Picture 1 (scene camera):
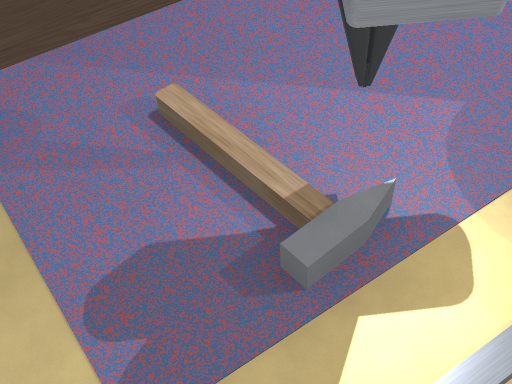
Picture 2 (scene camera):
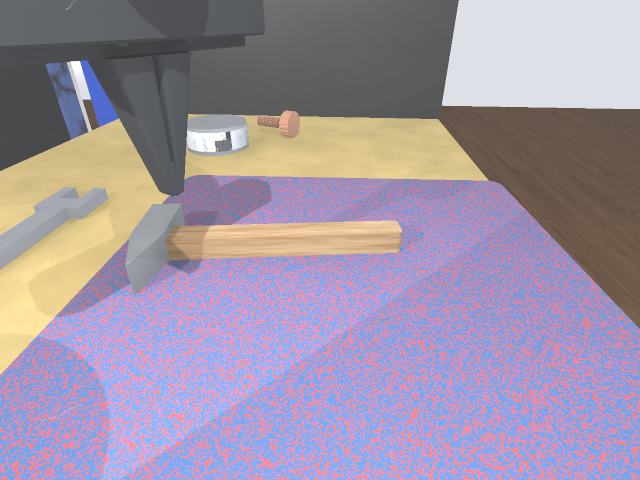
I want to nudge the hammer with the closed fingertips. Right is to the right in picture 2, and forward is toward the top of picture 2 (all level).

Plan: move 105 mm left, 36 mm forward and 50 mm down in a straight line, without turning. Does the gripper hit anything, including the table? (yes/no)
no
